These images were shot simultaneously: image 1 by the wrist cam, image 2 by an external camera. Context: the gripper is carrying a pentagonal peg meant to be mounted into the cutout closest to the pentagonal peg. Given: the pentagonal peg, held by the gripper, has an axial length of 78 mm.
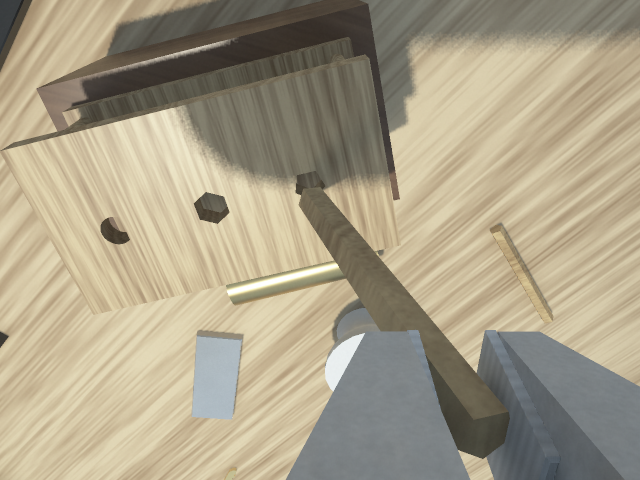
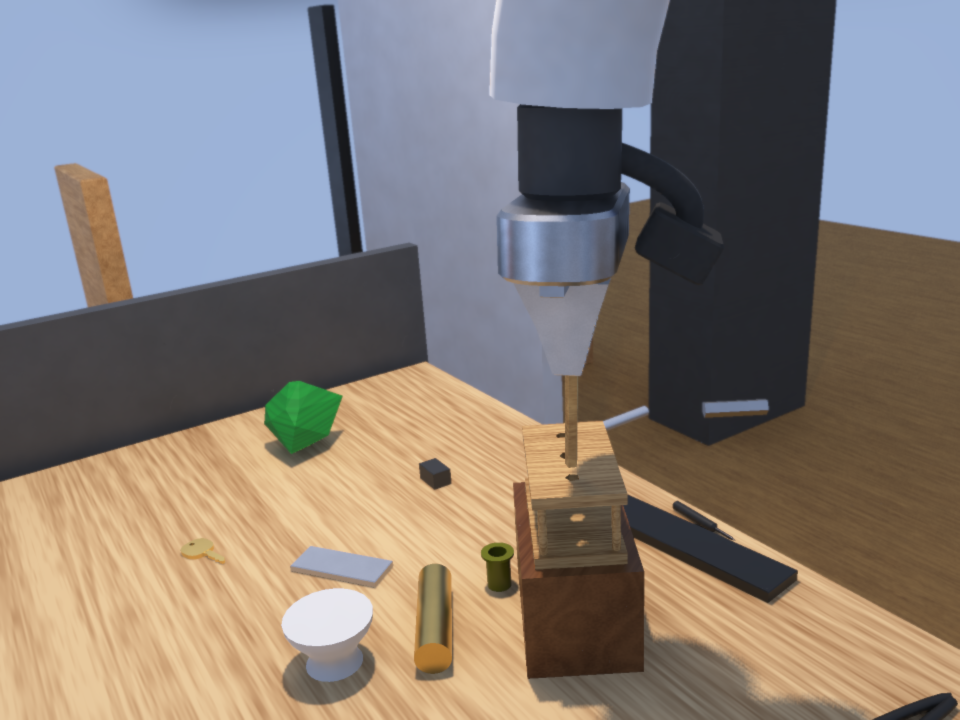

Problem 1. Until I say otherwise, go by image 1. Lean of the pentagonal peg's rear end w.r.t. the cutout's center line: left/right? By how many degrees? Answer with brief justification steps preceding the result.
Tip at (312, 199)
50 mm back along its center line: (389, 303)
If it were straight, that would be at (325, 323)
The difference has a component of 65.8 px right
At about 6.12 px/mm, that's 65.8 / 6.12 = 10.8 mm
Its rear end leans asin(10.8 / 50) = 12° that way, so its tip points left
=> right, 12°
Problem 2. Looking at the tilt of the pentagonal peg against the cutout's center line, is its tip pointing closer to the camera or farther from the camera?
farther
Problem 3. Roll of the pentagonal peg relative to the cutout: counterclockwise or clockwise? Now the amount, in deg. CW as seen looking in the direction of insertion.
clockwise, 13°
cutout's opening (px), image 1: (309, 185)
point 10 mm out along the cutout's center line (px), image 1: (310, 200)
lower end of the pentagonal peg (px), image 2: (571, 464)
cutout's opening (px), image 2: (572, 477)
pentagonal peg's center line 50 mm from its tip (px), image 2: (571, 392)
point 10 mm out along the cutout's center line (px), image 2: (571, 461)
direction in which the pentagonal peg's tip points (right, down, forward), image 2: [0.05, 0.83, 0.56]
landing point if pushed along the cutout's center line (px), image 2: (571, 477)
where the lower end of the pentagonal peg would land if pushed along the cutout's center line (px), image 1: (310, 185)
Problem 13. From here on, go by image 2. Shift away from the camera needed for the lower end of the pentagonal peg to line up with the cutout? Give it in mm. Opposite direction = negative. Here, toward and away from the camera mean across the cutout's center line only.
0.3
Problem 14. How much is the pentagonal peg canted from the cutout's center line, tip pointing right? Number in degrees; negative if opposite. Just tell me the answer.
-2
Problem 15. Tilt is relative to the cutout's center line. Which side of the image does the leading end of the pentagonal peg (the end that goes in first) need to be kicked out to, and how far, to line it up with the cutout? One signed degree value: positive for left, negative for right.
-2°
